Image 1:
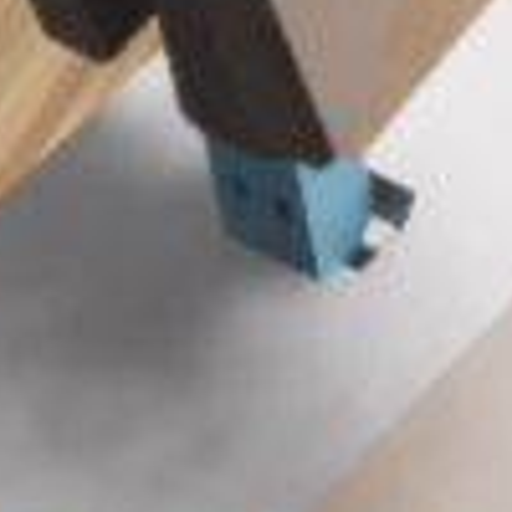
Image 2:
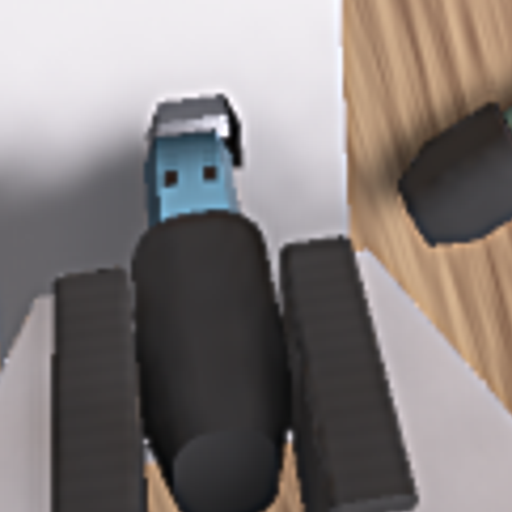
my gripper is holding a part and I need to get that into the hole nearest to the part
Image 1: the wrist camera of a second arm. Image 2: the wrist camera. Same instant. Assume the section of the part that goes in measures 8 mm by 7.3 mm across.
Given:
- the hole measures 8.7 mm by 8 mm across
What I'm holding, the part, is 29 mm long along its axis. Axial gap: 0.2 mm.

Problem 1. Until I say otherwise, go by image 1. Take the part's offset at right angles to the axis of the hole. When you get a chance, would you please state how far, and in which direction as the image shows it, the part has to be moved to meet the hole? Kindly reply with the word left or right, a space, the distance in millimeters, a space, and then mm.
right 2.6 mm
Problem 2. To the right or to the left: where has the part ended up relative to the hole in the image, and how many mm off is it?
To the left, 2.6 mm
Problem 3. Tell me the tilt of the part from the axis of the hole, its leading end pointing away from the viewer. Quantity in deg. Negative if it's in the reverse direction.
0
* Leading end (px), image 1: (308, 228)
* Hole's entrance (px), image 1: (345, 210)
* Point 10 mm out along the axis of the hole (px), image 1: (323, 96)
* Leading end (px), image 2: (187, 165)
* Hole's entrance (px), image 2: (194, 136)
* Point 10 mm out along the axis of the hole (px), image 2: (205, 220)
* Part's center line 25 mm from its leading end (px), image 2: (219, 420)
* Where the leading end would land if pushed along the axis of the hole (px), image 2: (187, 163)
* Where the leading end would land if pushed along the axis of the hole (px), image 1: (308, 230)
